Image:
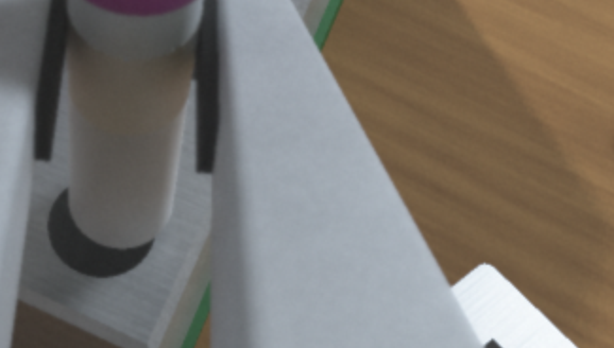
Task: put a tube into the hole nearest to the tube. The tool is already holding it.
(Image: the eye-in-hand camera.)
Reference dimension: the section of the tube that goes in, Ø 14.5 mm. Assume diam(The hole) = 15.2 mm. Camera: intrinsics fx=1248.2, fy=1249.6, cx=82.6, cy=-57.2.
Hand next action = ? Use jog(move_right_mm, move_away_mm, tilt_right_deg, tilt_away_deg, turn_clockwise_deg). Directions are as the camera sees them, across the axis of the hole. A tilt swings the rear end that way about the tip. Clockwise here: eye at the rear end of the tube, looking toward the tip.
jog(-2.4, -3.2, 0, 0, 0)
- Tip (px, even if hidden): (120, 202)
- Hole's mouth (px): (101, 225)
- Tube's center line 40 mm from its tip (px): (131, 48)
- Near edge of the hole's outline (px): (98, 277)
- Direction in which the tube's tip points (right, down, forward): [-0.01, 0.61, 0.80]
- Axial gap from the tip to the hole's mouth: 1 mm
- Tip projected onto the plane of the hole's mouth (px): (120, 205)
